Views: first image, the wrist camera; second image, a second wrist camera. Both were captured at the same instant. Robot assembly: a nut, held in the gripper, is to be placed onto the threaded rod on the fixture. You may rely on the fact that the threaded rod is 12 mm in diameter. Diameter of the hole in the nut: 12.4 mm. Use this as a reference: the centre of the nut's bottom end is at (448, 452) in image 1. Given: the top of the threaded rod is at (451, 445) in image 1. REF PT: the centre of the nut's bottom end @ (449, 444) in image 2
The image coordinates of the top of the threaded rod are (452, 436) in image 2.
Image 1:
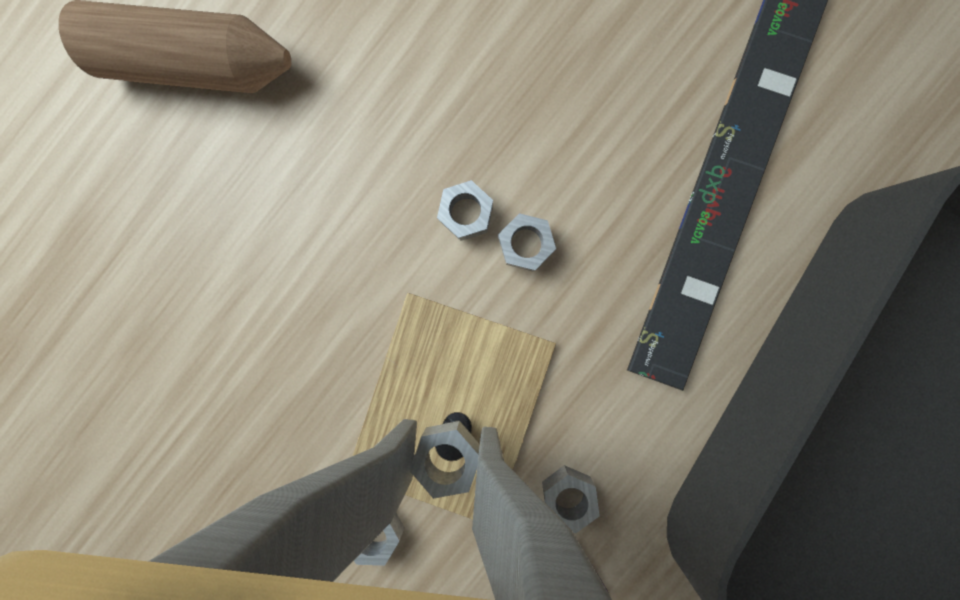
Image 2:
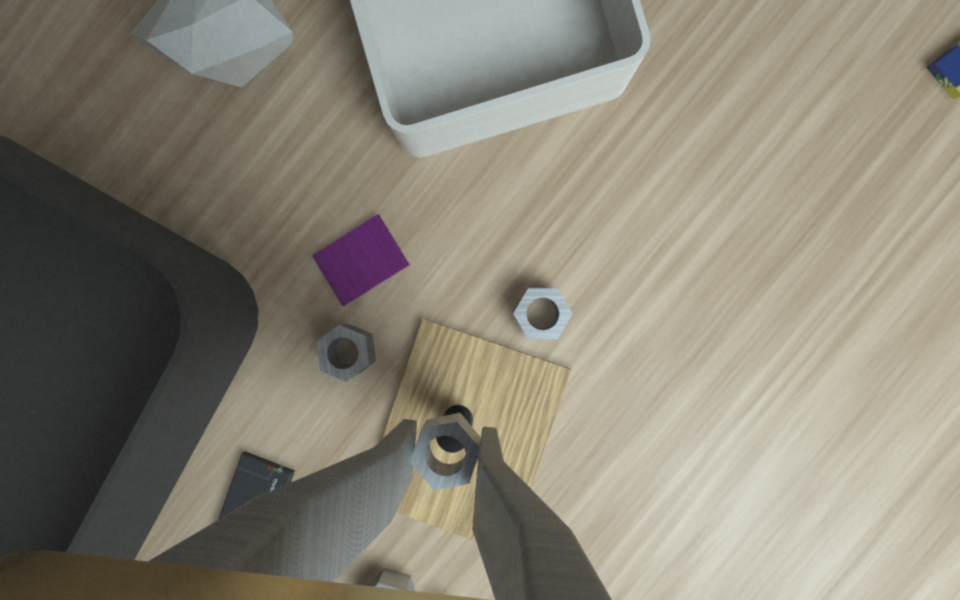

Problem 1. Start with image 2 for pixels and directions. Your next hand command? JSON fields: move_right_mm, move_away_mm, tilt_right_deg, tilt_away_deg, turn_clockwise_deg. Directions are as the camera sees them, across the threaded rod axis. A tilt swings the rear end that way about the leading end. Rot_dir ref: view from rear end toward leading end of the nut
{"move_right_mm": 0.0, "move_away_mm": -0.1, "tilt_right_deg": 0, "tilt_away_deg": 0, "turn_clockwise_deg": 0}
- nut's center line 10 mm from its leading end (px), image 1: (444, 464)
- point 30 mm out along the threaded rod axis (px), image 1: (439, 480)
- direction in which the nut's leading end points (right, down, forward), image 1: [0.04, 0.00, 1.00]
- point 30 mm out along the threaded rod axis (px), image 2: (440, 469)
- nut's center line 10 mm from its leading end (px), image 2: (445, 455)
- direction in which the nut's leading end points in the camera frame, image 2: [0.05, 0.00, 1.00]
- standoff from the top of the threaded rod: 8.3 mm
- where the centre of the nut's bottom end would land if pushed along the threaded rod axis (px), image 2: (451, 437)
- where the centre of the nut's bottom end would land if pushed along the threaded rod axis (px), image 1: (451, 444)
